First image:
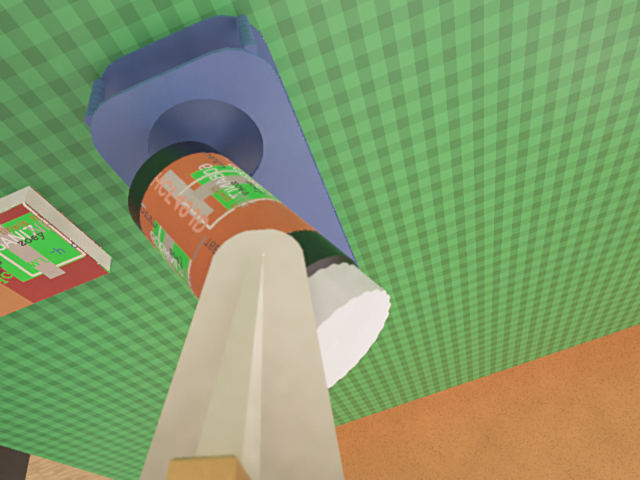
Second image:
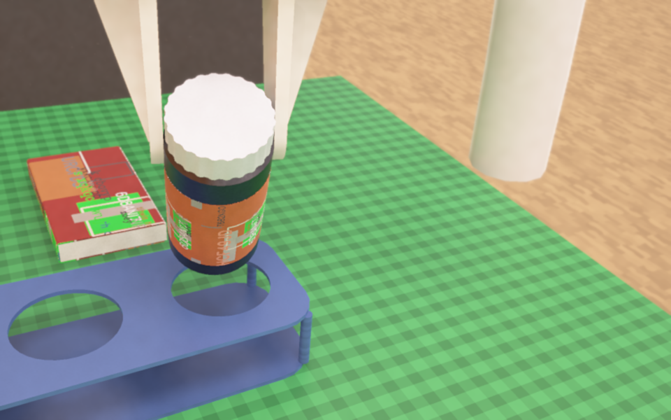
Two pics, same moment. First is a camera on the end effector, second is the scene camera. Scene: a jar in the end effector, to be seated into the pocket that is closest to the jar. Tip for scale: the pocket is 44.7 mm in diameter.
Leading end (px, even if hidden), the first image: (179, 189)
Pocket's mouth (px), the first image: (207, 150)
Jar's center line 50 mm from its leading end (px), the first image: (258, 266)
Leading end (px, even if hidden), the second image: (213, 236)
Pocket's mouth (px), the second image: (221, 284)
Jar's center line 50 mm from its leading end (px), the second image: (217, 175)
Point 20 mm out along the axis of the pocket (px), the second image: (220, 248)
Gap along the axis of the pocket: 18.4 mm
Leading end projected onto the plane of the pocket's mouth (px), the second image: (214, 269)
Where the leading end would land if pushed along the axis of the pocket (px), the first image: (179, 160)
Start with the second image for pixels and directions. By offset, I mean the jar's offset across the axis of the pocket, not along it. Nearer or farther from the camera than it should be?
farther
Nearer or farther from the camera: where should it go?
nearer
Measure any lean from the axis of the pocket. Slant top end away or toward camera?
away
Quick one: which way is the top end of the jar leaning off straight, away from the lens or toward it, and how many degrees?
Toward the lens, 28°
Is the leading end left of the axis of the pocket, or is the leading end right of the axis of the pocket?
Left
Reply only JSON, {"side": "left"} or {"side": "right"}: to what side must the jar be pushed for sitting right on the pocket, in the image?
{"side": "right"}
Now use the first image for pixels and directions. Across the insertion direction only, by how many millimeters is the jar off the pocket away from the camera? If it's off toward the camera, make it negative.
+4.5 mm
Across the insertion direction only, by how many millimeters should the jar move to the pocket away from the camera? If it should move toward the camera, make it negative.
-4.5 mm
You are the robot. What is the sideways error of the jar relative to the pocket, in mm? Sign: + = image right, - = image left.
-11.2 mm
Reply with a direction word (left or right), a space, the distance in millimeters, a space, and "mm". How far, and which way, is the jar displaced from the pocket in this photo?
left 11.2 mm
